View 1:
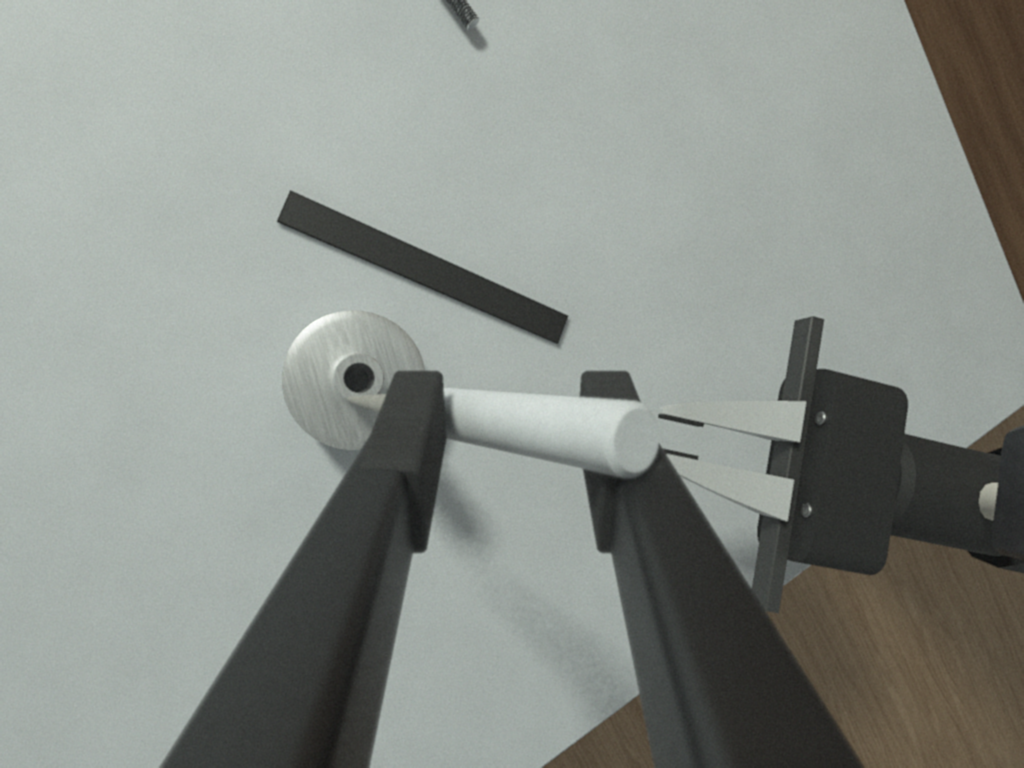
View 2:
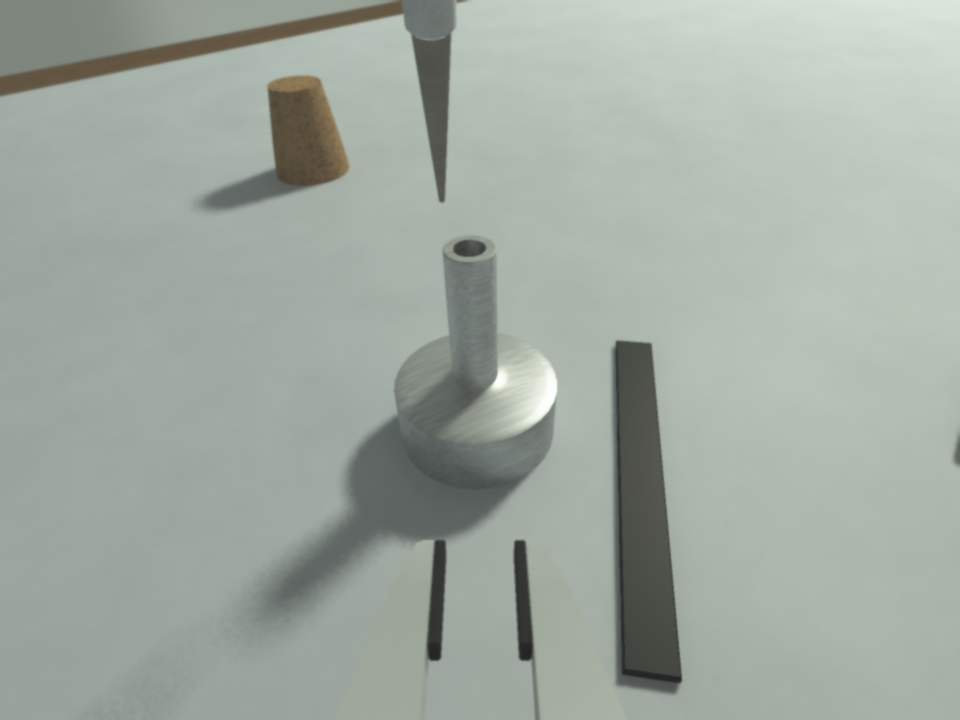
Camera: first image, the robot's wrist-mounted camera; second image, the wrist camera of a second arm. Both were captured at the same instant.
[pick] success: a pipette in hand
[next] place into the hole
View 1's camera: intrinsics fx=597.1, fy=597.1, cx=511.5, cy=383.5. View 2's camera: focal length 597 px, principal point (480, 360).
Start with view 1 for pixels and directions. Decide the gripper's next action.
Tilt the pipette's tail end 19° to the left and 2° toward the top of the picture, pivoting on its tip. Move the pipette 2.9 mm to the right and 6.9 mm toward the top of the picture. Then guide it straight in.
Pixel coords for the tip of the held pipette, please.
(350, 399)
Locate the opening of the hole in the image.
(359, 377)
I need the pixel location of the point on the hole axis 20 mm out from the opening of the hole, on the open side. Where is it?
(360, 376)
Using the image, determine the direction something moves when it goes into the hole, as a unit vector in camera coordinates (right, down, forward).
[-0.27, 0.01, 0.96]
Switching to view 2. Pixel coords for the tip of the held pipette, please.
(441, 200)
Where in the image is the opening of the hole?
(469, 248)
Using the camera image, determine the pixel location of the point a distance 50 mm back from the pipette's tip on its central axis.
(431, 31)
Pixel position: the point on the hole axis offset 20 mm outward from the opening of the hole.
(466, 185)
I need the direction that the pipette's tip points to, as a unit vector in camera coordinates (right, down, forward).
[-0.01, 0.50, 0.87]
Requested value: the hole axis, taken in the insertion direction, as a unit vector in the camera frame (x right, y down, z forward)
[0.03, 0.75, 0.66]
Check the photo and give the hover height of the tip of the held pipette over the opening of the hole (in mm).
15.1 mm
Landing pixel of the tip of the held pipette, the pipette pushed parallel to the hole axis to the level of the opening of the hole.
(445, 246)
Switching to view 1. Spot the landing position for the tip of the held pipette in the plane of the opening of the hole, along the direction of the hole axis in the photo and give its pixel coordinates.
(349, 398)
